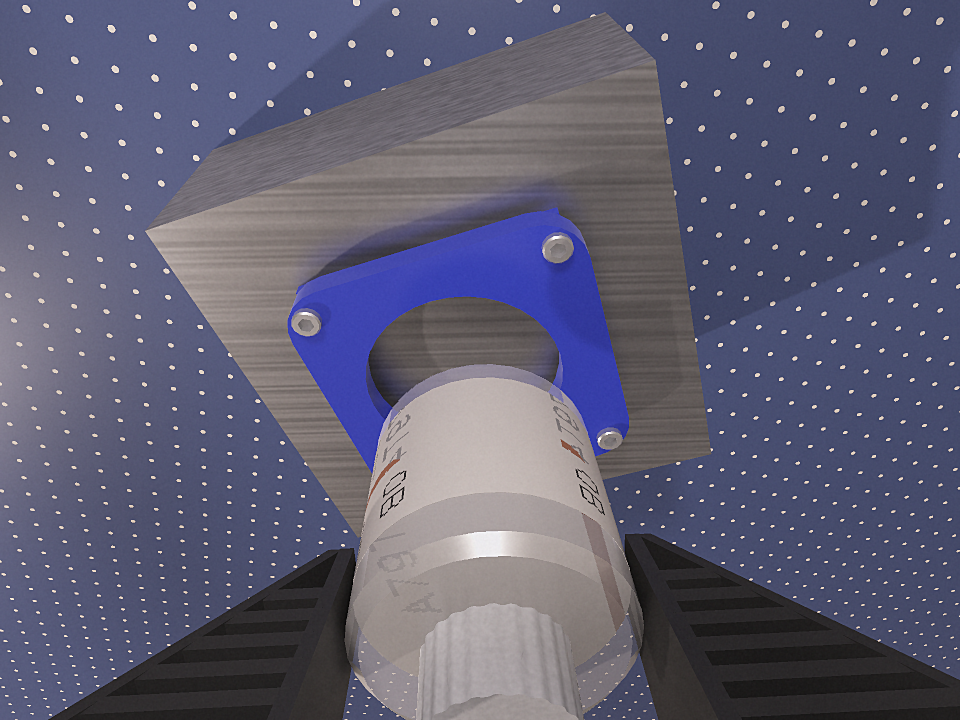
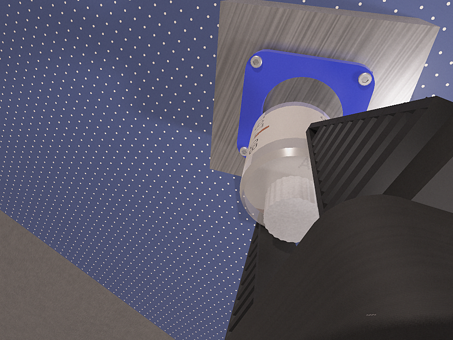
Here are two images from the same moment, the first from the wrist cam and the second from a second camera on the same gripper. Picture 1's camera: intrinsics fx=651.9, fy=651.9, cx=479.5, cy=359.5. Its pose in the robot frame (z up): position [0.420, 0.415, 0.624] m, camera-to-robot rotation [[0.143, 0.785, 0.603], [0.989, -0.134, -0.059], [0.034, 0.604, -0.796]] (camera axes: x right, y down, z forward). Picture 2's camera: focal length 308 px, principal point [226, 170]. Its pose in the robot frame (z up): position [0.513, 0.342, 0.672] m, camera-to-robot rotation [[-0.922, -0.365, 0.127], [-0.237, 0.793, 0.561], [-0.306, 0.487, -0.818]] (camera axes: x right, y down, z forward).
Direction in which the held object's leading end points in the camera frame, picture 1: [-0.03, -0.48, 0.88]
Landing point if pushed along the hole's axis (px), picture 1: [479, 378]
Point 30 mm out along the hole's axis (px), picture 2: [292, 141]
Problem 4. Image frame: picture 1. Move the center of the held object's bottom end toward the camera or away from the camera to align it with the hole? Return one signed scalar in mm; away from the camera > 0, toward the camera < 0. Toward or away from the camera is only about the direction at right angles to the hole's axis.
0
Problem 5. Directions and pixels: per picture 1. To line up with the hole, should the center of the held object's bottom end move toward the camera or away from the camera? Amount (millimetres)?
0 mm
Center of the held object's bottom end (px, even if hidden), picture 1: [483, 449]
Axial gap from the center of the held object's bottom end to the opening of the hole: 22 mm
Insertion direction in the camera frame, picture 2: [0.31, -0.49, 0.82]
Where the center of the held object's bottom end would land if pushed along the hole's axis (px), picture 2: [297, 123]
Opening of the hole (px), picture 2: [300, 117]
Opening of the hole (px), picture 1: [464, 380]
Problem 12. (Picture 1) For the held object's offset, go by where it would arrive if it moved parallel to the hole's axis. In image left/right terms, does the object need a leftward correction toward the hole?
Yes
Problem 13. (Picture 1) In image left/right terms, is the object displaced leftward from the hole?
No
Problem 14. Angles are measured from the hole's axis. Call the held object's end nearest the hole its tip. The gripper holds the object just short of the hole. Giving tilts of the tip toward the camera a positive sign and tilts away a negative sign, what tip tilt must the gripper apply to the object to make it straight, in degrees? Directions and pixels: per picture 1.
+9°
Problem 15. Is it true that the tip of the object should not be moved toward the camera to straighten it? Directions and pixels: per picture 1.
No
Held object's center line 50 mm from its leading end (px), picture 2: [293, 207]
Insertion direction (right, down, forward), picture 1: [-0.03, -0.60, 0.80]
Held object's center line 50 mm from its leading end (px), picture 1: [498, 693]
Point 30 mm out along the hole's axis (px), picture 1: [467, 485]
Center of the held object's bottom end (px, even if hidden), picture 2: [292, 139]
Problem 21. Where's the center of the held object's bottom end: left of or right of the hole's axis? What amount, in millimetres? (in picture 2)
0 mm
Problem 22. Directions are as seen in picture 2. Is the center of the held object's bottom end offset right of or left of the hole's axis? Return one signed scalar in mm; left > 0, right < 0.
0
